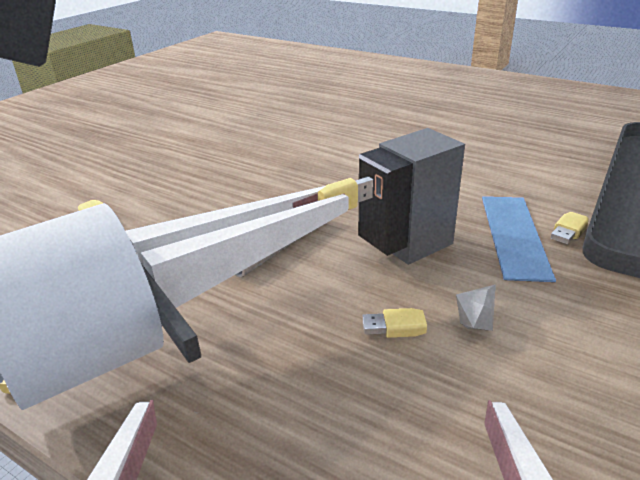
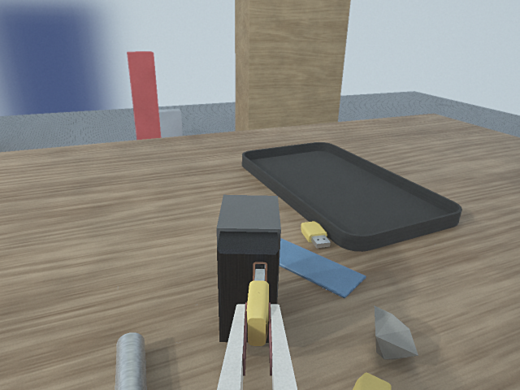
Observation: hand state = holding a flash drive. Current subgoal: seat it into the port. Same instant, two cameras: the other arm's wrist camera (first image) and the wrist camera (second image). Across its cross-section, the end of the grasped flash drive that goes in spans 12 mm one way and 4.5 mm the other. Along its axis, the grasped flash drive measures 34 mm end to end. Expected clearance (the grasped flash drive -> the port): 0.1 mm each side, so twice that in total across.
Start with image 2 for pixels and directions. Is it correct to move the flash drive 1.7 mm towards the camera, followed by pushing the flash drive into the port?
No. That move goes the wrong way. Swing the flash drive's rear end 2 deg right, pivoting on its tip. Move the flash drive 1.7 mm away from the camera. Then guide it straight in.
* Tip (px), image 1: [370, 187]
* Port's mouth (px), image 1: [378, 186]
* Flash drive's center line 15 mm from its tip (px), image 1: [349, 194]
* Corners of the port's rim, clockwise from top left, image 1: [376, 175], [381, 178], [380, 197], [375, 194]
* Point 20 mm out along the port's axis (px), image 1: [351, 196]
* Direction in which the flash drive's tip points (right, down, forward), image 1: [0.84, -0.30, 0.45]
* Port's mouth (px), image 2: [259, 274]
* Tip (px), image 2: [260, 279]
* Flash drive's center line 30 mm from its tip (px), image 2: [257, 325]
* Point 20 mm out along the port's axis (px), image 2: [259, 302]
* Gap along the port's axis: 6.1 mm
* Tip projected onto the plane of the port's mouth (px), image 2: [260, 271]
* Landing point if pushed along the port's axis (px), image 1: [378, 184]
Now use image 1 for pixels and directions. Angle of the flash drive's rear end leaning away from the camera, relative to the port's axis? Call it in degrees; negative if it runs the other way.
1
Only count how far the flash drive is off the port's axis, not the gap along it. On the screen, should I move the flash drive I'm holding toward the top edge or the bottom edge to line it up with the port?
bottom
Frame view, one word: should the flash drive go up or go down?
down
